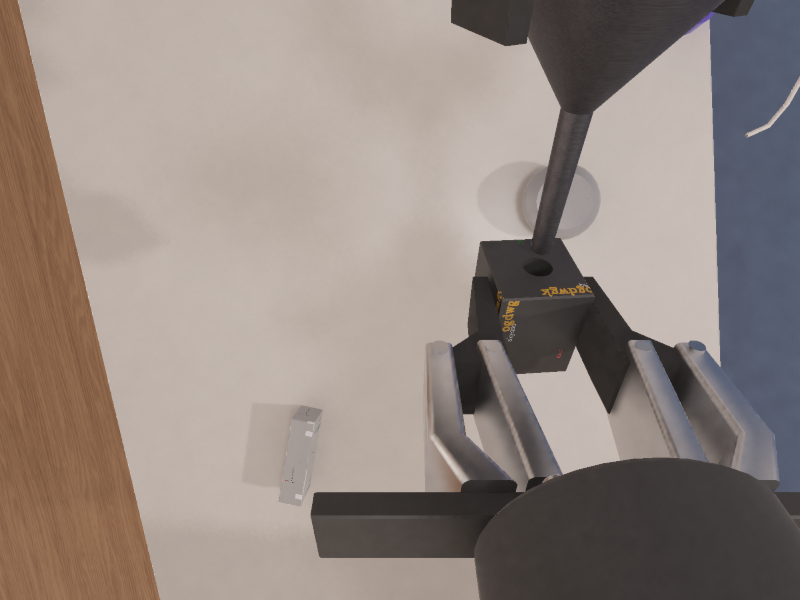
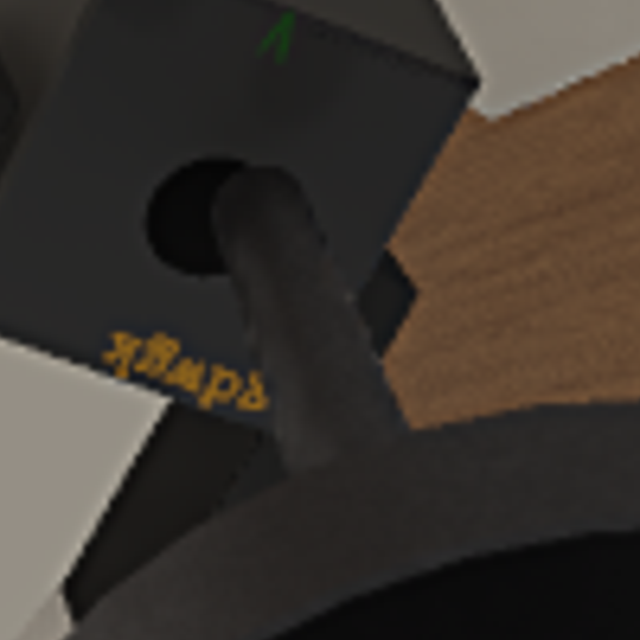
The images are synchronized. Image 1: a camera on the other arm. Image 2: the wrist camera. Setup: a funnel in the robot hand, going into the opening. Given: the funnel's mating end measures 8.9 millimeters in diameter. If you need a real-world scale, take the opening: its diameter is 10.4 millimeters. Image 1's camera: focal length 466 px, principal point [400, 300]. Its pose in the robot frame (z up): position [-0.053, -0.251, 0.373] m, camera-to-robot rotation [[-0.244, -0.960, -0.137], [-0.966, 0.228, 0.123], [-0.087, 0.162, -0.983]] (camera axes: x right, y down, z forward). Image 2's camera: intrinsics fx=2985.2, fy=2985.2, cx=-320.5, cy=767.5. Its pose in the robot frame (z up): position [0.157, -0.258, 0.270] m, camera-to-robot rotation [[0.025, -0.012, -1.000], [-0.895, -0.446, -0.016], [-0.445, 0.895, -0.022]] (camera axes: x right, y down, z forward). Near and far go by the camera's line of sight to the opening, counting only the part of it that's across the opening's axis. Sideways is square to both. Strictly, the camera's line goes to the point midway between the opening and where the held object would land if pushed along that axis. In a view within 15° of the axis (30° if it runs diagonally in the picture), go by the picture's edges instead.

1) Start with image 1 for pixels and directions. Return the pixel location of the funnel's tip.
[540, 248]

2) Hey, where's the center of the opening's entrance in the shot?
[537, 267]

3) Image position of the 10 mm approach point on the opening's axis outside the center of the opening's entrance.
[543, 243]

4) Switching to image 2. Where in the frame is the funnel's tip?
[258, 208]

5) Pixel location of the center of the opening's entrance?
[210, 217]

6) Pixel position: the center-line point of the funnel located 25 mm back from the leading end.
[317, 367]

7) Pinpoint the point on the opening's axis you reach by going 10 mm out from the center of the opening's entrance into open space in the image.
[231, 276]

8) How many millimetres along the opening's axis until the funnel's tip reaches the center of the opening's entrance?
5.0 mm

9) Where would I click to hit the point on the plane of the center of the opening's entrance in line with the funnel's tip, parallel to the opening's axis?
[248, 180]

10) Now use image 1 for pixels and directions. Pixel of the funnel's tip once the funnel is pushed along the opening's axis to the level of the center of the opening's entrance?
[537, 260]

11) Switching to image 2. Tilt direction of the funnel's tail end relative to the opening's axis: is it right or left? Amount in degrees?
0.2° left

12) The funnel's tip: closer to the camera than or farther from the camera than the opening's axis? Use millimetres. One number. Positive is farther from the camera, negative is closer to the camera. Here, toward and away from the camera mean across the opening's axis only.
-1.9

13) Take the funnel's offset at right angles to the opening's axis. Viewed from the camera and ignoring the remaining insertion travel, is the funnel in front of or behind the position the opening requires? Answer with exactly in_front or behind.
in_front

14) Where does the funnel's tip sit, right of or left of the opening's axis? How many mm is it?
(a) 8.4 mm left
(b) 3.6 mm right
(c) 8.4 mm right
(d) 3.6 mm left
b

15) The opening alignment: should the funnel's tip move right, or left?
left
